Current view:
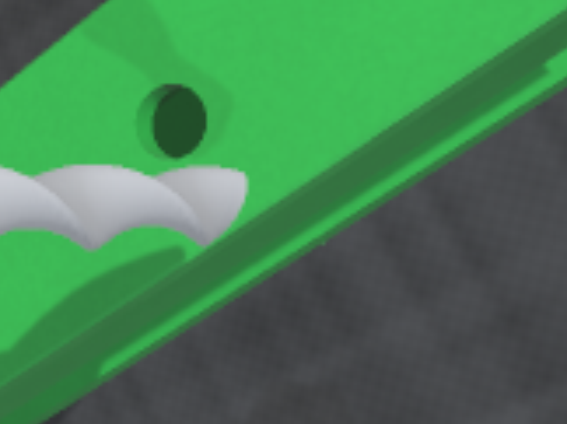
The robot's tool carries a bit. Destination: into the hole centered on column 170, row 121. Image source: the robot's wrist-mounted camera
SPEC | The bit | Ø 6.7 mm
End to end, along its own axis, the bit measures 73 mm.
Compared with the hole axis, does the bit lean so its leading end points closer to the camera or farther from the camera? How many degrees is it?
Closer, 1°
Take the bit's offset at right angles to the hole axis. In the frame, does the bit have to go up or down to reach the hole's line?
It has to go up in the frame.
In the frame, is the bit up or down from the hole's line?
It's down from the line in the frame.
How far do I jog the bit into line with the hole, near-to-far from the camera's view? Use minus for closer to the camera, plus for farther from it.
+11 mm
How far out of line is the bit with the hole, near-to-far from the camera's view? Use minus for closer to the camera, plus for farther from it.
-11 mm
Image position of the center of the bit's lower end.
(222, 206)
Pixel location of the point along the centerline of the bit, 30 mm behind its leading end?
(12, 208)
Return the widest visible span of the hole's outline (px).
77 px
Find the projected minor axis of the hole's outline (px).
71 px
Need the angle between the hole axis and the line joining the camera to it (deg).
29°
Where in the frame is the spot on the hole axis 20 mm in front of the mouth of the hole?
(49, 110)
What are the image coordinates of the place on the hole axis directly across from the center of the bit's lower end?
(110, 116)
